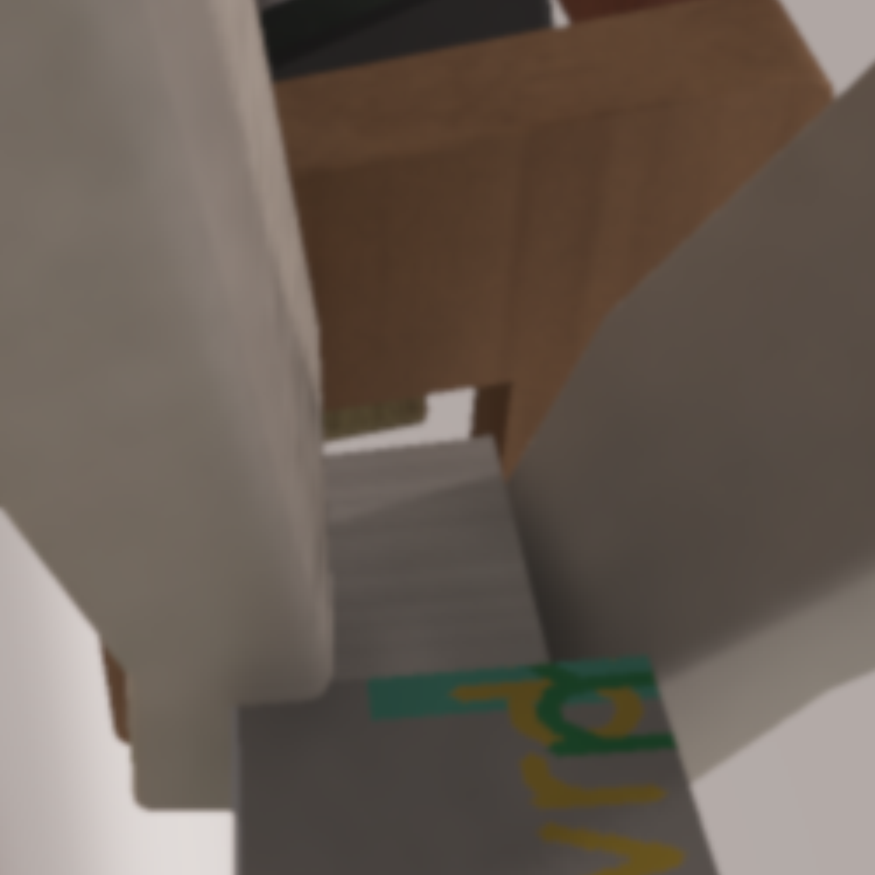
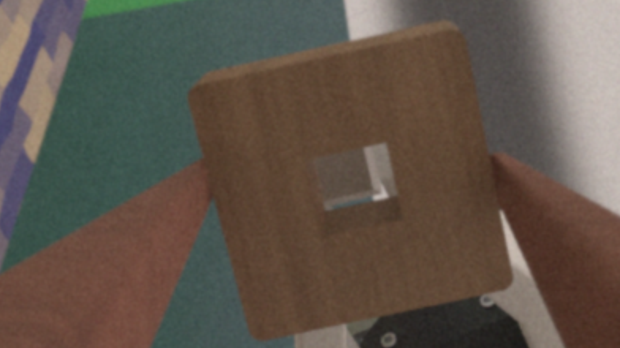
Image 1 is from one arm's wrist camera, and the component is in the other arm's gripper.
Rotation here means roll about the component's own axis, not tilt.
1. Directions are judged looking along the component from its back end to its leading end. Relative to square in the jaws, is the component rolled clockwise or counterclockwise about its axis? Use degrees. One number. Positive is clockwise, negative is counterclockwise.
-12

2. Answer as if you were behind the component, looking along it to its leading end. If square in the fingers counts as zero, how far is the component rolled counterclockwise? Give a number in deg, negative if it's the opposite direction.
12
